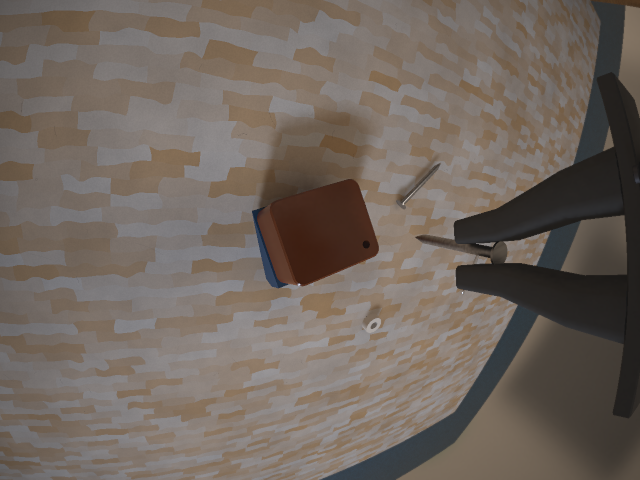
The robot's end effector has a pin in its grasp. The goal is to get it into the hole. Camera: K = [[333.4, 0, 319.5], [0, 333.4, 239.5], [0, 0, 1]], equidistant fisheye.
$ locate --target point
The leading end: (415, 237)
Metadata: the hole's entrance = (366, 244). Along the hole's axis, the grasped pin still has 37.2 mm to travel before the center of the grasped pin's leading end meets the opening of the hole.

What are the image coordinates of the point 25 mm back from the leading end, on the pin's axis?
(451, 244)
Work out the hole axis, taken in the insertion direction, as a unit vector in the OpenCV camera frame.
[-0.38, 0.07, 0.92]
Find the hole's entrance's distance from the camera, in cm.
19.3 cm
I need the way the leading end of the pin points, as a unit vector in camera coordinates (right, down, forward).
[-0.38, -0.13, 0.91]
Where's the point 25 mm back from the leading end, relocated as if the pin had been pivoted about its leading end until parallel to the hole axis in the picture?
(451, 232)
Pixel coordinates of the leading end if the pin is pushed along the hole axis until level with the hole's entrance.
(375, 241)
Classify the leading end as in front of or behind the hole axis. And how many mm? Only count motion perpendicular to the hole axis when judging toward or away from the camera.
Behind, 6.7 mm
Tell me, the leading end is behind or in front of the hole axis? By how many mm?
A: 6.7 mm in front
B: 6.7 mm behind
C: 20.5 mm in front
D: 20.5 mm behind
B
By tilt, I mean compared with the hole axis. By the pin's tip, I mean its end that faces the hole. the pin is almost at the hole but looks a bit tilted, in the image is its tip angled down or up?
its tip is angled up.
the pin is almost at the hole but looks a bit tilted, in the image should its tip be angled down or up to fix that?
its tip should be angled down.
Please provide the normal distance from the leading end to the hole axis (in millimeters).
6.7 mm
